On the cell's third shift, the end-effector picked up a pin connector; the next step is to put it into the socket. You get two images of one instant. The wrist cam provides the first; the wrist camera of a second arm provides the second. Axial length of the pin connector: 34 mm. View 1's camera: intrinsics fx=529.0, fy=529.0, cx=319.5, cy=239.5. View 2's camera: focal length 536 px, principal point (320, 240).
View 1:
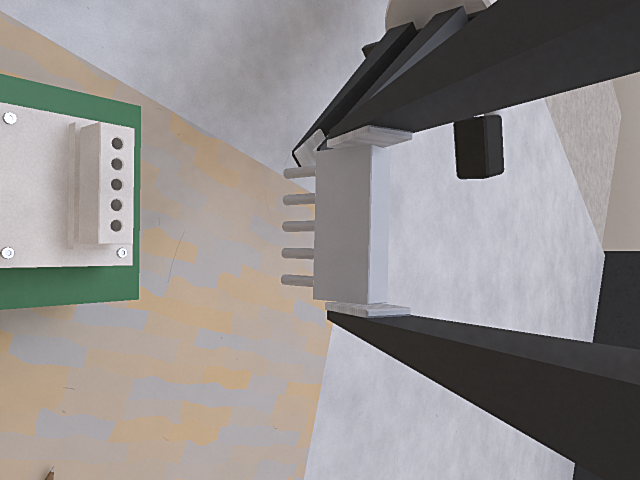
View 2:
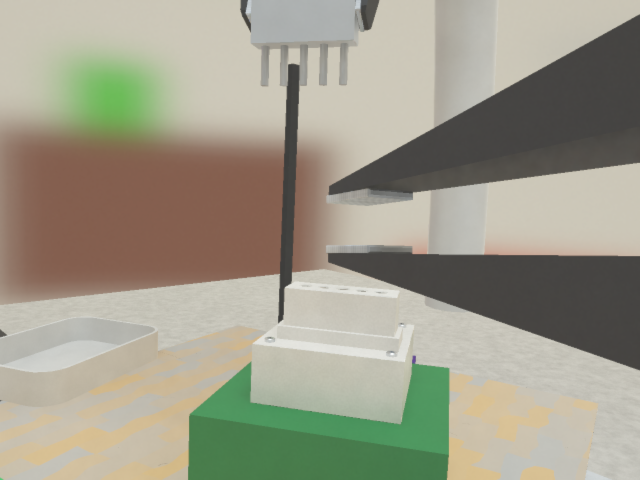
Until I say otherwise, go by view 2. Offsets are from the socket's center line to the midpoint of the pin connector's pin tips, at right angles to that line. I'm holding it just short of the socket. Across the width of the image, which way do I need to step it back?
To the right.
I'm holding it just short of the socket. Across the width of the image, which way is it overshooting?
To the left.
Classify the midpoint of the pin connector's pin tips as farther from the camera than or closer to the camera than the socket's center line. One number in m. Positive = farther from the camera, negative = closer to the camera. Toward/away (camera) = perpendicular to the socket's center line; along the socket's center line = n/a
-0.0058
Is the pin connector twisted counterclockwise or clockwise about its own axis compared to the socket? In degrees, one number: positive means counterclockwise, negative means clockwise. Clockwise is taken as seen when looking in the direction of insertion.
-1
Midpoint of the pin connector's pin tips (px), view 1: (285, 226)
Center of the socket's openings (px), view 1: (117, 184)
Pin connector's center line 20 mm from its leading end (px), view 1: (337, 225)
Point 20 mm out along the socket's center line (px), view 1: (145, 180)
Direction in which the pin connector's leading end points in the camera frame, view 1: [-0.76, 0.00, 0.65]
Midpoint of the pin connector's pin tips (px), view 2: (303, 85)
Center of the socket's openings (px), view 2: (342, 288)
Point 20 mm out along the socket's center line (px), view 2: (345, 241)
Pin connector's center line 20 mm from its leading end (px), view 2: (304, 32)
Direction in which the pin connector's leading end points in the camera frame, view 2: [-0.03, 0.99, 0.10]
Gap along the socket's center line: 0.0813 m
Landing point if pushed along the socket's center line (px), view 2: (294, 289)
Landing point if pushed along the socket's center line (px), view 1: (140, 231)
